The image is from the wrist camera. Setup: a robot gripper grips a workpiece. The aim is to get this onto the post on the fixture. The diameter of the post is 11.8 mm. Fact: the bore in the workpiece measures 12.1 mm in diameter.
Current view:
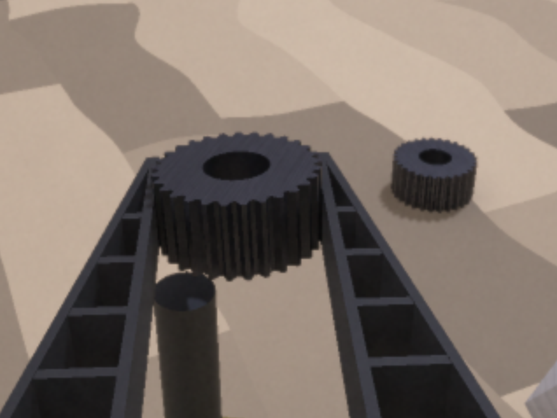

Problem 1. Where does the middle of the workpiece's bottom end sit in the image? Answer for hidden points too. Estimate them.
(241, 236)
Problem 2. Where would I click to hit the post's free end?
(184, 290)
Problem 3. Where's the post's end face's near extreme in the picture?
(184, 311)
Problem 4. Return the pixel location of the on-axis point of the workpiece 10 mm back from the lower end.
(237, 187)
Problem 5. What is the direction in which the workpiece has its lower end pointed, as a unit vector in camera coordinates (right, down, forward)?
[0.05, 0.90, 0.43]
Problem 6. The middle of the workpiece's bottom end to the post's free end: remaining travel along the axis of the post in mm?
10.2 mm
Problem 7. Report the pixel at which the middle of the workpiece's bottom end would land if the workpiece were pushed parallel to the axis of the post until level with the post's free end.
(242, 280)
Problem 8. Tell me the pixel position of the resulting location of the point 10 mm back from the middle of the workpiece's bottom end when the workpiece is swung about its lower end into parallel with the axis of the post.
(239, 189)
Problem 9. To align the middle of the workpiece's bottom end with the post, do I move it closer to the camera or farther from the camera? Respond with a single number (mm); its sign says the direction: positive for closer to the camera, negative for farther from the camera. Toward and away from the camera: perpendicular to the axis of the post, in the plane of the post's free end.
2.0
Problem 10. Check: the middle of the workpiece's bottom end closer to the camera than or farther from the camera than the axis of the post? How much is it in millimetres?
farther, 2.0 mm
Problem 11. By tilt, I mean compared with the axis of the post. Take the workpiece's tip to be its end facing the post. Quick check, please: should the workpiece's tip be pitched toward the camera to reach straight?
No
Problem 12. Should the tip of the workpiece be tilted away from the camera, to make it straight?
Yes
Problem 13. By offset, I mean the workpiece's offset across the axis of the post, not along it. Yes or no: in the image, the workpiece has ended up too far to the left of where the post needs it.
No
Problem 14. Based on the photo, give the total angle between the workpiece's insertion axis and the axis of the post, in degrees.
5°
